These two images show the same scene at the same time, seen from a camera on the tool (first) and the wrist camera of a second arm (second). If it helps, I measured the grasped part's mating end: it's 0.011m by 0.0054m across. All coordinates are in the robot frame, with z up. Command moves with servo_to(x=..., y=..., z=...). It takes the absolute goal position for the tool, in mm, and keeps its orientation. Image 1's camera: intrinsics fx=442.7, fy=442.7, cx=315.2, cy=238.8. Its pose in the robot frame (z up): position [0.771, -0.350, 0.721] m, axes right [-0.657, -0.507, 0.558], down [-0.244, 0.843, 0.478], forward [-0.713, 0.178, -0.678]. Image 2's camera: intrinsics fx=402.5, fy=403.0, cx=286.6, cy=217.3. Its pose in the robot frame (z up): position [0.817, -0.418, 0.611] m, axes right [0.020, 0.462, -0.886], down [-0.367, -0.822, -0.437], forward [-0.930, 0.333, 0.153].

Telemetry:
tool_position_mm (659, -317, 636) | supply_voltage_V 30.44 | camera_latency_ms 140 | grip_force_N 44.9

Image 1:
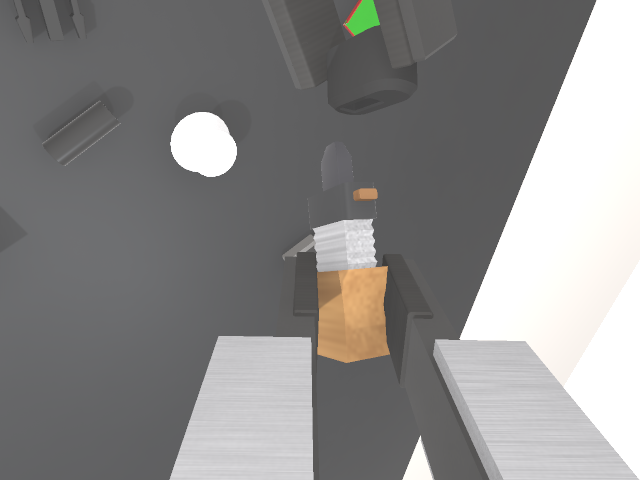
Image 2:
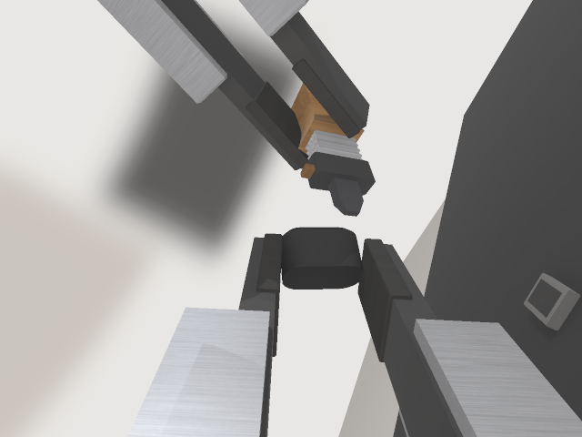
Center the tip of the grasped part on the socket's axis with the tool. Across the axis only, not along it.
servo_to(x=659, y=-323, z=646)
